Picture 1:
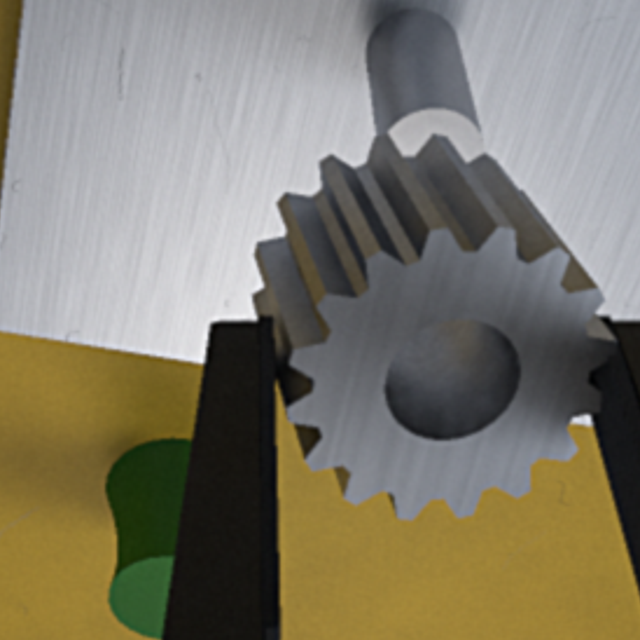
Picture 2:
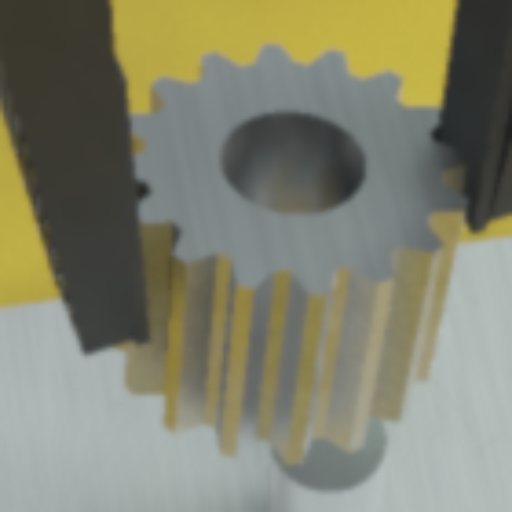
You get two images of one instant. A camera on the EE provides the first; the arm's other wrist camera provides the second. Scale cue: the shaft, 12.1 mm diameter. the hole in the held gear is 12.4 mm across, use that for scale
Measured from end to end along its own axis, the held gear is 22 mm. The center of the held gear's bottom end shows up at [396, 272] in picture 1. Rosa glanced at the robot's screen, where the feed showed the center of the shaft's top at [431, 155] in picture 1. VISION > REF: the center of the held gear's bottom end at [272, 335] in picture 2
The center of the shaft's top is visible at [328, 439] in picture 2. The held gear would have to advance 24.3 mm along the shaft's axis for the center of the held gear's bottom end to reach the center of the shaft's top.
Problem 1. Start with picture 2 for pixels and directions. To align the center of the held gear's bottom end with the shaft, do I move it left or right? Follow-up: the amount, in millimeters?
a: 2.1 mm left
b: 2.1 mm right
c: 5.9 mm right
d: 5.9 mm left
c

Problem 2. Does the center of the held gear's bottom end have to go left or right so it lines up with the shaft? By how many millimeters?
5.9 mm right

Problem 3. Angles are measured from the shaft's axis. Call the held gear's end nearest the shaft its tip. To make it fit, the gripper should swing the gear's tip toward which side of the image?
Right

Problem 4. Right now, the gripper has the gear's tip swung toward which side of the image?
Left

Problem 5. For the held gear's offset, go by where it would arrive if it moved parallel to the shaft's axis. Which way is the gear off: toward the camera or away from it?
Toward the camera, 1.7 mm.

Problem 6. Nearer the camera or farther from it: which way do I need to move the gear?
Farther from it.

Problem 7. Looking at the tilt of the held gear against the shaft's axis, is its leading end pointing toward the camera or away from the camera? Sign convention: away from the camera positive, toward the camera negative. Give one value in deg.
-12

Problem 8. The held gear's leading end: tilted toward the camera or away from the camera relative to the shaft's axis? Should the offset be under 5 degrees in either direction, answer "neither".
toward
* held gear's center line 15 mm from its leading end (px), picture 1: [433, 342]
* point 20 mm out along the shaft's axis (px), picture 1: [450, 254]
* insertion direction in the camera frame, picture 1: [0.00, -0.63, 0.78]
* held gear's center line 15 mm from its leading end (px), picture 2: [286, 221]
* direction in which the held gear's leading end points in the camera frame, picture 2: [-0.08, 0.63, 0.77]
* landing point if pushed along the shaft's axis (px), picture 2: [271, 451]
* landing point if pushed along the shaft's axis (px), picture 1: [379, 149]

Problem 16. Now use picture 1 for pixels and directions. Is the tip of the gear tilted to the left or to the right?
The tip is tilted to the left.

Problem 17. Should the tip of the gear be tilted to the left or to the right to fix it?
The tip should be tilted to the right.

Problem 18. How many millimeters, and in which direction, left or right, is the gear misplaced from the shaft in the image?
5.8 mm, left

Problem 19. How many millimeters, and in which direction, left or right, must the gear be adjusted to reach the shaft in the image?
5.8 mm, right
